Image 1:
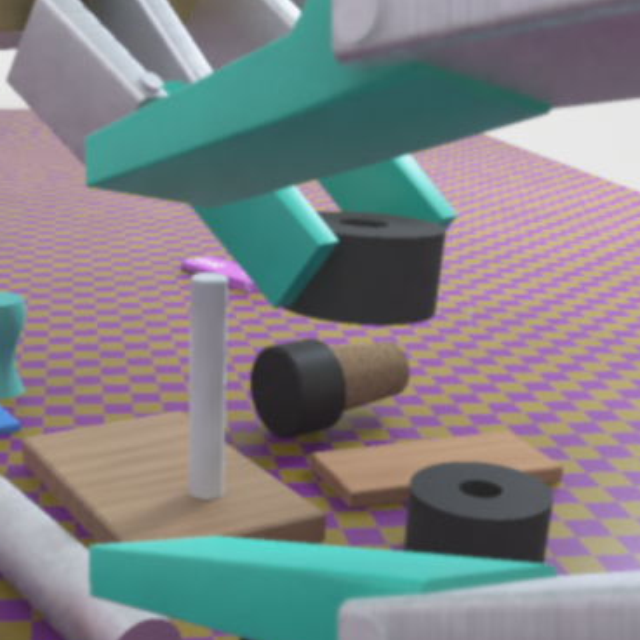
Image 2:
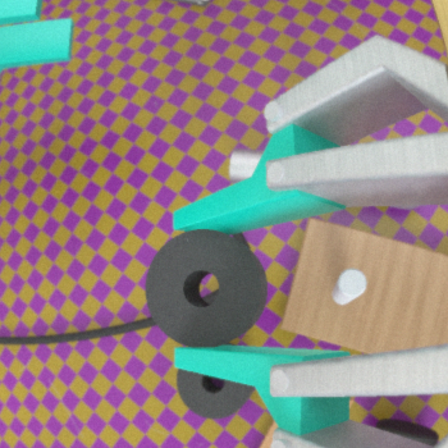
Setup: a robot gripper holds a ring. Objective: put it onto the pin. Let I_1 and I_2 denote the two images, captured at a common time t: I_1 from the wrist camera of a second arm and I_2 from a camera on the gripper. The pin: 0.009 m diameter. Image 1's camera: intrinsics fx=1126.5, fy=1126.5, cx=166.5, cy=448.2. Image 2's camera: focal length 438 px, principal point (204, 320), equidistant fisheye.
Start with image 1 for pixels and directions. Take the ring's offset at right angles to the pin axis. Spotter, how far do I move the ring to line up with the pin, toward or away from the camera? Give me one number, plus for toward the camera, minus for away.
-28 mm

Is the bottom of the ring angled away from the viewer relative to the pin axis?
no

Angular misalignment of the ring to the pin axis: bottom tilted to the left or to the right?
left

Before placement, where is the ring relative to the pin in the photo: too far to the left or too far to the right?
It's too far to the right.

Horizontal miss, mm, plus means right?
33 mm
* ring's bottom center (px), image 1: (354, 306)
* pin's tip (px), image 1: (209, 276)
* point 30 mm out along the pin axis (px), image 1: (210, 149)
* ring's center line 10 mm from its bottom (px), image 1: (359, 260)
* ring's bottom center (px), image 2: (215, 289)
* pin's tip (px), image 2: (352, 282)
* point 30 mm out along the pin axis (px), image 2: (362, 271)
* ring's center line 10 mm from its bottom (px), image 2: (207, 288)
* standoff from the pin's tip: 1 mm
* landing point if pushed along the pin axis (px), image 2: (216, 289)
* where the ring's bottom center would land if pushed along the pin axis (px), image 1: (354, 312)
